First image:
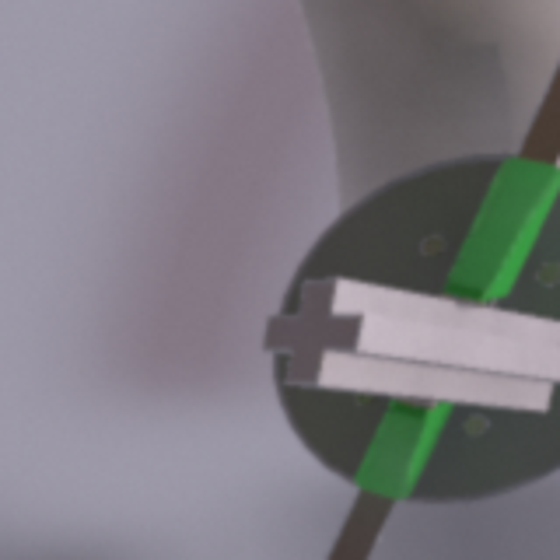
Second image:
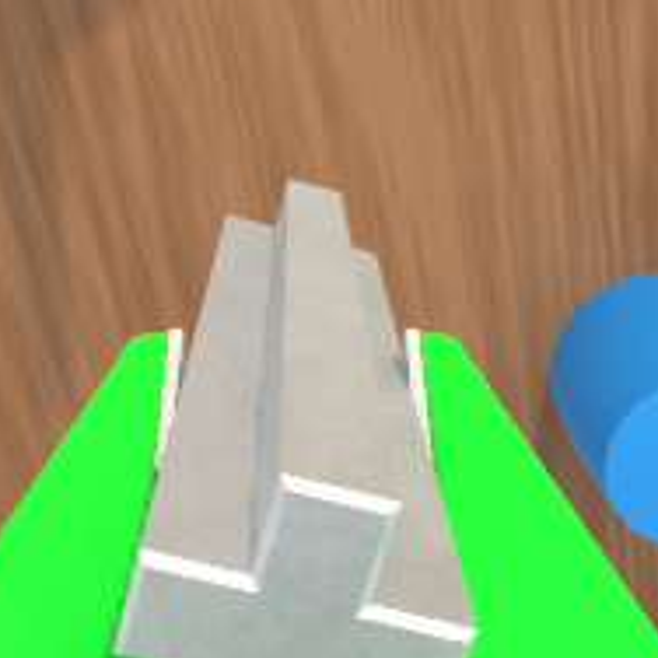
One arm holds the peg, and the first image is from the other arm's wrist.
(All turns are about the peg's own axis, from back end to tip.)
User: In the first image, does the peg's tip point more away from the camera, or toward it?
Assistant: Toward
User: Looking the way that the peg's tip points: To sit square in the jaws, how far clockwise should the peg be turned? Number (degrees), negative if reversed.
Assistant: -15
